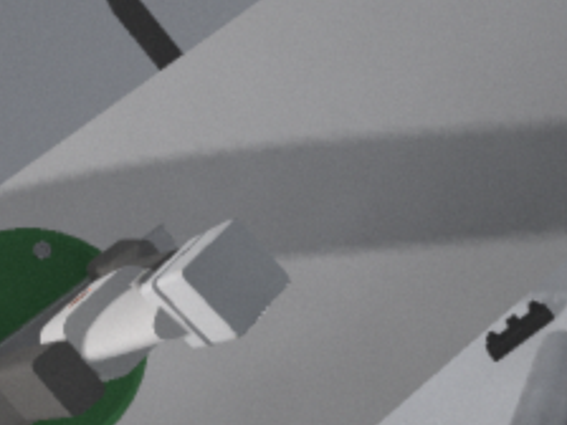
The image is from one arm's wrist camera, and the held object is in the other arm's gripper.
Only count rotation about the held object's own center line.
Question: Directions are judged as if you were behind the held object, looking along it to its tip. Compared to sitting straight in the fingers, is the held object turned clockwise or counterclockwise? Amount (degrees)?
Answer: 4.8 degrees clockwise
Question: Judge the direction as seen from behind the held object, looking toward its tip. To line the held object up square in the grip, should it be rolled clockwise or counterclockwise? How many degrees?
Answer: 4.8 degrees counterclockwise
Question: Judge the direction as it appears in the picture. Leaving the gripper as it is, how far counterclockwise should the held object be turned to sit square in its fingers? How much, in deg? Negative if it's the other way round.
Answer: -4.8
